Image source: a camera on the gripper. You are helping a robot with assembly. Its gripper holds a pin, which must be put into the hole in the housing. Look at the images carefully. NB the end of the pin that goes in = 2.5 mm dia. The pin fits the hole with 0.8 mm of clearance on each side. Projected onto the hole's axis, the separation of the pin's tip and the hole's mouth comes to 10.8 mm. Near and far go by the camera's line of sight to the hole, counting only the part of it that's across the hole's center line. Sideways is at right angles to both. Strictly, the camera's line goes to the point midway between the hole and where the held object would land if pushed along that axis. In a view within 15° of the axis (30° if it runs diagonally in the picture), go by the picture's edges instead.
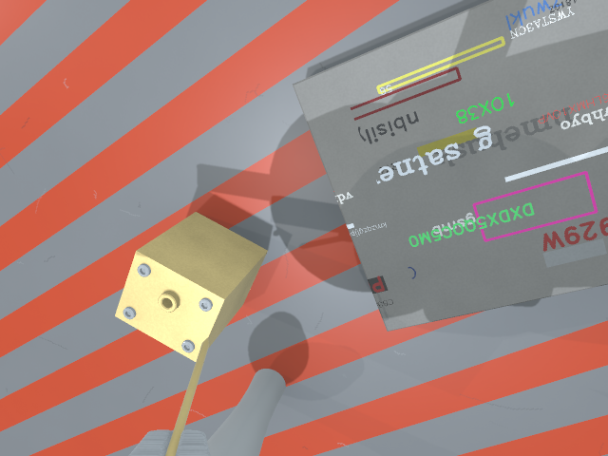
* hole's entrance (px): (166, 303)
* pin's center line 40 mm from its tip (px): (181, 422)
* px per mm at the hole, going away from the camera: 2.2
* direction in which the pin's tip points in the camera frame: [-0.01, -0.35, 0.94]
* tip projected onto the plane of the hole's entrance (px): (220, 322)
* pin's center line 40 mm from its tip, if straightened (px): (142, 417)
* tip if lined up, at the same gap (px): (150, 318)
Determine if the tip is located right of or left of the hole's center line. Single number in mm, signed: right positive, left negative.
18.7
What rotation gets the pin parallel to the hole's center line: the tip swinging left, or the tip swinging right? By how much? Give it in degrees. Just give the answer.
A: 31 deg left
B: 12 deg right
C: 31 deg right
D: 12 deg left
B
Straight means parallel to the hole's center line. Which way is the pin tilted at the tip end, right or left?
Left
